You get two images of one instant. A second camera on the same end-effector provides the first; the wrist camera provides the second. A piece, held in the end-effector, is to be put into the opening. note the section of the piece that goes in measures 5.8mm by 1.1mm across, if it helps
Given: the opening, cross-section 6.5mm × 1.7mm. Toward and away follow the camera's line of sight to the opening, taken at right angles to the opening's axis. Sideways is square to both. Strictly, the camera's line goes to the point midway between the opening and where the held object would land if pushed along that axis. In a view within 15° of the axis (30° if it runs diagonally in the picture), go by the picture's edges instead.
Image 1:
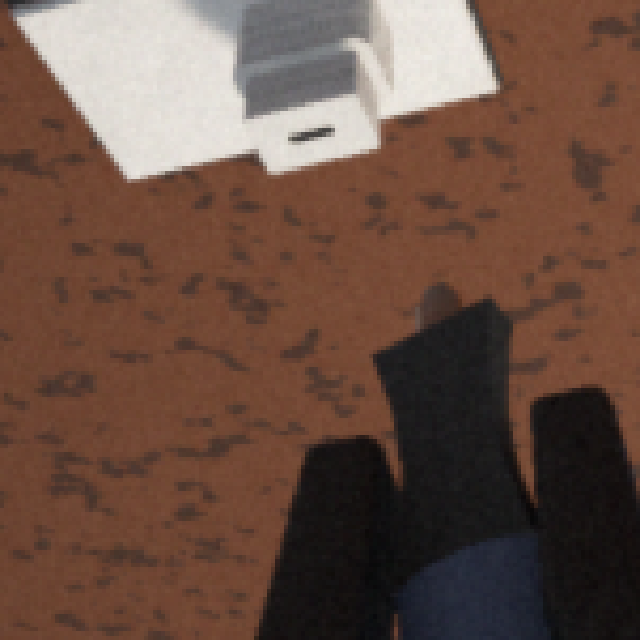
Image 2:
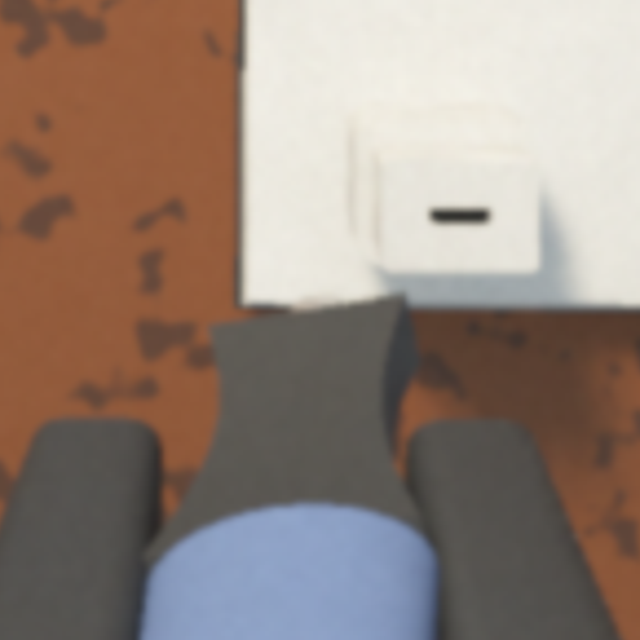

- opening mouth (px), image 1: (311, 134)
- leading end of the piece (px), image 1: (435, 286)
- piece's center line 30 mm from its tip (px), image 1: (471, 569)
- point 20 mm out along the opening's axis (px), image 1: (303, 272)
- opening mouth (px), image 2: (460, 215)
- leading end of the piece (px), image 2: (317, 298)
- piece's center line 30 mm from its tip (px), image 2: (291, 577)
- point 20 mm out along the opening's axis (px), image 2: (503, 287)
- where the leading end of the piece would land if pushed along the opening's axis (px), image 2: (305, 205)
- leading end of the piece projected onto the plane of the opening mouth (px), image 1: (426, 111)
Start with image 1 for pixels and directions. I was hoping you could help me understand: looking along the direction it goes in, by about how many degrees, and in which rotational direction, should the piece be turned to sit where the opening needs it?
12.7° clockwise
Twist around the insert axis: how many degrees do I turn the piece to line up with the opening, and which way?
12.7°, clockwise
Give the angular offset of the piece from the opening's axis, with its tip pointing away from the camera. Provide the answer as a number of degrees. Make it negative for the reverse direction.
7.8
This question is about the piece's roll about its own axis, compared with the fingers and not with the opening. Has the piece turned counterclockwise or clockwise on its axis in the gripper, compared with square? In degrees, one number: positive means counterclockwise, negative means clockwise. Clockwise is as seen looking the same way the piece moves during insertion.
13.0
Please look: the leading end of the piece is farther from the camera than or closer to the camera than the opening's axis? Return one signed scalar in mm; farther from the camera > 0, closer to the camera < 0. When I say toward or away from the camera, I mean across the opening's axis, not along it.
-4.0
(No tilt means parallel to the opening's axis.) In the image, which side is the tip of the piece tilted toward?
Left
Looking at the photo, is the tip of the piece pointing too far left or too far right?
It's pointing too far left.
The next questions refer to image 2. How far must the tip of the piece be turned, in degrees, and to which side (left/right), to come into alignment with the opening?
7.4 degrees, left
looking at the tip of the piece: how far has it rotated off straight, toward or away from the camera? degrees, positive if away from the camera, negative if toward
-4.1°
